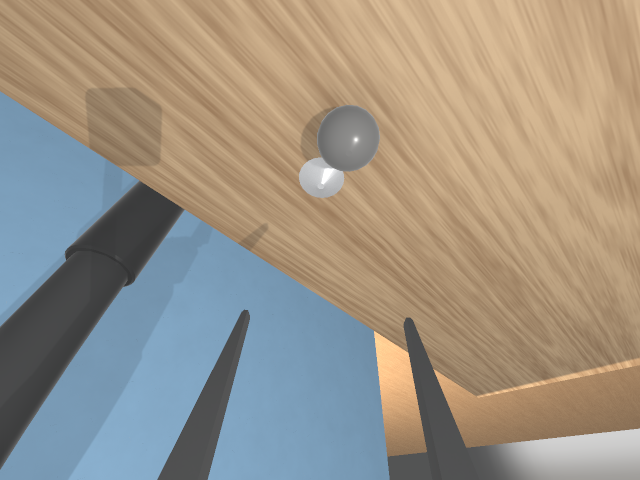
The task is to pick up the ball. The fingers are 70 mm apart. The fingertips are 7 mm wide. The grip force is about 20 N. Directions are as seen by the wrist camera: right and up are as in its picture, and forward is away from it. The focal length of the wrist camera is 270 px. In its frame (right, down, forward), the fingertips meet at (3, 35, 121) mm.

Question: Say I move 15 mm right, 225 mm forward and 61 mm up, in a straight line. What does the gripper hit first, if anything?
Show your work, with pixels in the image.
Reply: Path of the gripper's tip: (326, 316) to (334, 219)
Height above the table: 191 mm to -16 mm
After 215 mm, a finger hits the table at (362, 225).
Answer: The table

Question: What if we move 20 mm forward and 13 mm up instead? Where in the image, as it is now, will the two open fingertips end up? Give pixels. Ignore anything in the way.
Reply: (259, 278) and (392, 284)

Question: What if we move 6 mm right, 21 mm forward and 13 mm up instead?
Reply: (271, 278) and (404, 284)

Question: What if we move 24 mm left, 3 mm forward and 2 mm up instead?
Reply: (199, 306) and (350, 313)
